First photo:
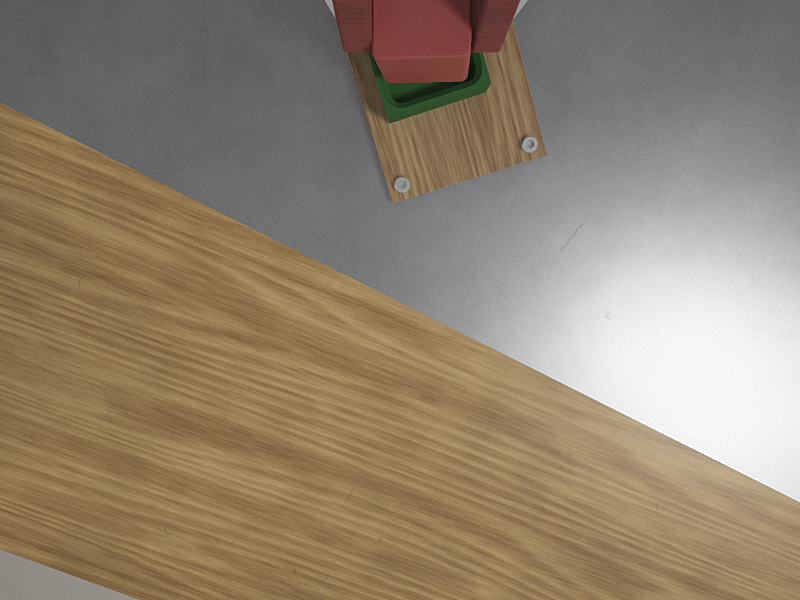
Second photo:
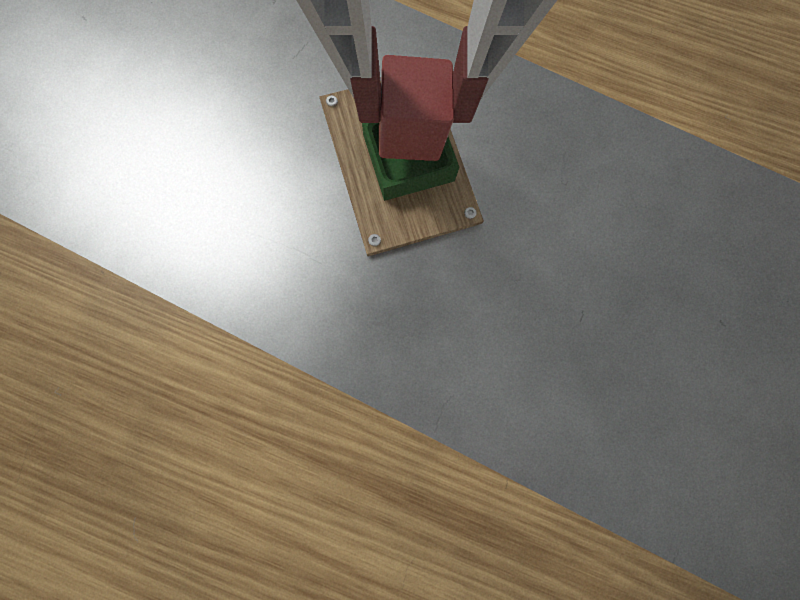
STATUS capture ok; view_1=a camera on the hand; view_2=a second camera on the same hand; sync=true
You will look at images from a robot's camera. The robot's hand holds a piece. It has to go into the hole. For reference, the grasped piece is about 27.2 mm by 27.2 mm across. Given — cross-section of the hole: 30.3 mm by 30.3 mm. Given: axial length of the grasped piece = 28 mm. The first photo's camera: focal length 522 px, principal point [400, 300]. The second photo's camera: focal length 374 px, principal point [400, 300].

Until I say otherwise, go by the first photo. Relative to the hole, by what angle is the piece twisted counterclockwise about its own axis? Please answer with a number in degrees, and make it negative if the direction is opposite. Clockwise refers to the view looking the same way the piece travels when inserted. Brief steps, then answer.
Across its bottom, its midline runs from [385, 39] to [466, 36]
Matched to the hole, that would run from [387, 51] to [465, 24]
So it's rolled about 17° clockwise
=> -17
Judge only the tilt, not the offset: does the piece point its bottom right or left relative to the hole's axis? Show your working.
Bottom at [425, 38]
20 mm back along its center line: [422, 14]
If it were straight, that would be at [427, 15]
The difference has a component of 4.9 px left
At about 3.53 px/mm, that's 4.9 / 3.53 = 1.4 mm
Its top leans asin(1.4 / 20) = 4° that way, so its bottom points right
=> right
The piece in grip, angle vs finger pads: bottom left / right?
right
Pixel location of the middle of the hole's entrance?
[423, 45]
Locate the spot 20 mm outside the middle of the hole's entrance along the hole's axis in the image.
[424, 24]
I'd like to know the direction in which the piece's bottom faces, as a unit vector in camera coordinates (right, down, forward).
[0.09, -0.16, 0.98]
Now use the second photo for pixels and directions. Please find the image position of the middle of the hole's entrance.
[410, 142]
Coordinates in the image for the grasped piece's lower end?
[409, 132]
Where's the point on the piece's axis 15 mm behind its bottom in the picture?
[413, 109]
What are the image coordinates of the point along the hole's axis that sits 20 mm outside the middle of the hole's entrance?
[412, 114]
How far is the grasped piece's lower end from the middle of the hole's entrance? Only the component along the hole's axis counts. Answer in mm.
7.9 mm
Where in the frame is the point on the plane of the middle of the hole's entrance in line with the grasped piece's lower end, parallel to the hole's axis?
[408, 142]
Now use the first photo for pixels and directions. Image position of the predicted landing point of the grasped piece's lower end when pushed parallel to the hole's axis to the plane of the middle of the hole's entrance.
[425, 45]
